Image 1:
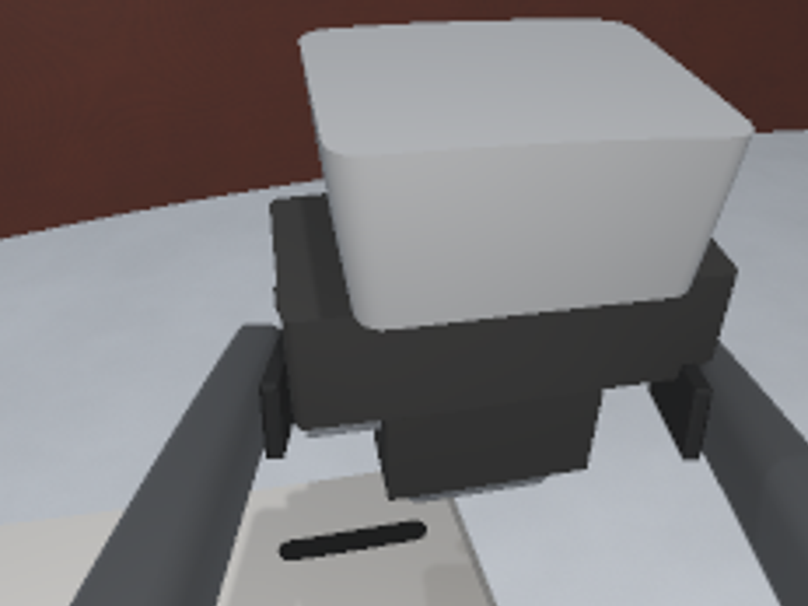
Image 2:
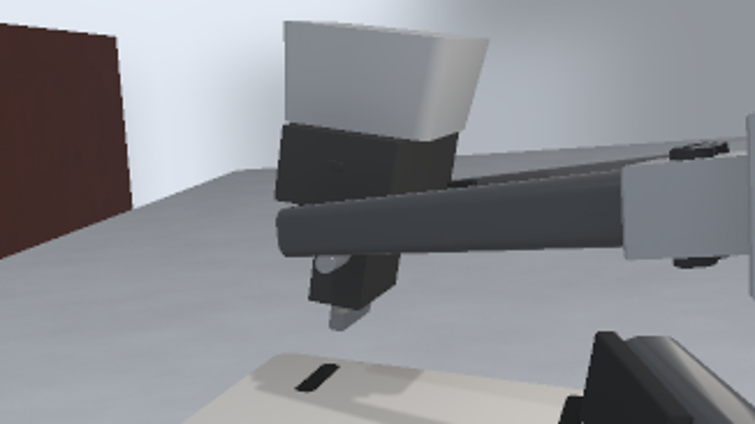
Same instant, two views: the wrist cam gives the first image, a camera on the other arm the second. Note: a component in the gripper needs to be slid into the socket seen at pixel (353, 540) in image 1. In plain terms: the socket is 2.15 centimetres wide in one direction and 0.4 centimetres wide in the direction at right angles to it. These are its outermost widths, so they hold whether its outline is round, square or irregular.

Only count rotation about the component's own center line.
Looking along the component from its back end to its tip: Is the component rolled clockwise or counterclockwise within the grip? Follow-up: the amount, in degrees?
12° counterclockwise
